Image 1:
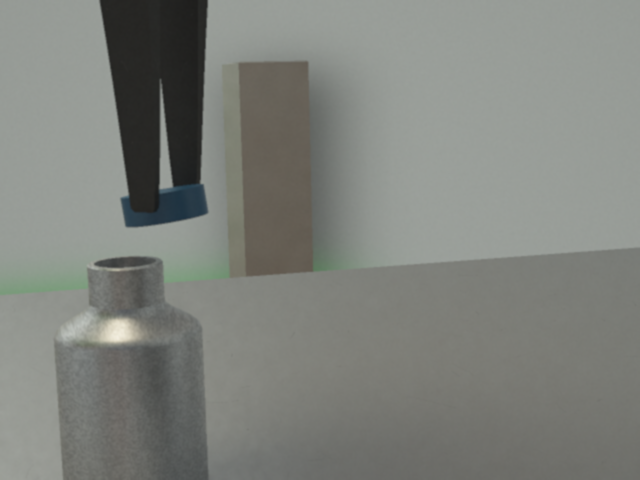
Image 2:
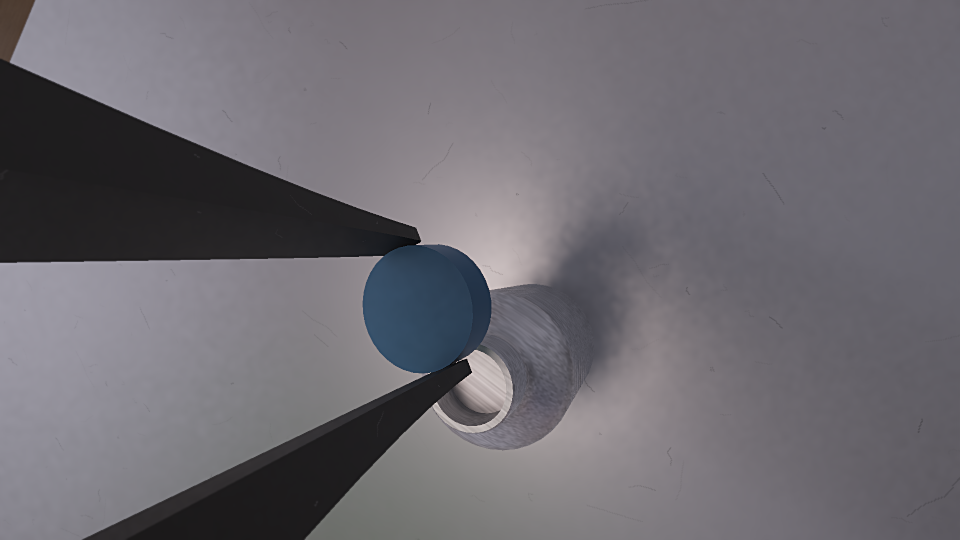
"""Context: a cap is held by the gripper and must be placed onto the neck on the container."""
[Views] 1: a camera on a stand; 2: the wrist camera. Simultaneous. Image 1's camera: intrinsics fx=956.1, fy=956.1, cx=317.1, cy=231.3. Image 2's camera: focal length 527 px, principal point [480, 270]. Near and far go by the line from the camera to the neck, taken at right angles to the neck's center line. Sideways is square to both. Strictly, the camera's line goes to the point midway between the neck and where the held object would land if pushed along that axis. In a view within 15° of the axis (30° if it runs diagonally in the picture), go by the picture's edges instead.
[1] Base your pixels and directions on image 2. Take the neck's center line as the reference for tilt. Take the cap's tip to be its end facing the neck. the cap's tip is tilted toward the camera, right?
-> yes
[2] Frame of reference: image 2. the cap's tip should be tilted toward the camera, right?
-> no
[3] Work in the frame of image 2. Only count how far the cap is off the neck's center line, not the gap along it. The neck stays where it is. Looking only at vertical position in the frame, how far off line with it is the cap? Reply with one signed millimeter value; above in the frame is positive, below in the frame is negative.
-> +27.4 mm
